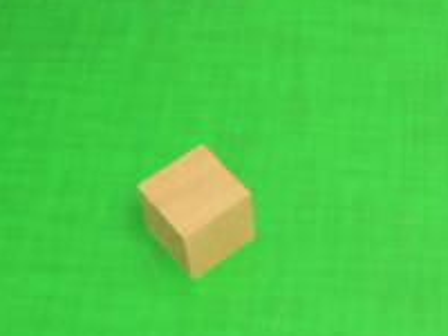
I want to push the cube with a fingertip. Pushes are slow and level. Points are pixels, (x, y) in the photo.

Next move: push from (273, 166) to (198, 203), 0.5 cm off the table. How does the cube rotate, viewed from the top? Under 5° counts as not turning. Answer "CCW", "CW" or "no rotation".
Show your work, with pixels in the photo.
In the photo, it goes mostly left.
The center of mass is at (197, 212). Projected to the push's height, it's at (199, 225).
The push's line passes above the center of mass.
Pushing left, above the center of mass, turns it counterclockwise.
Answer: CCW
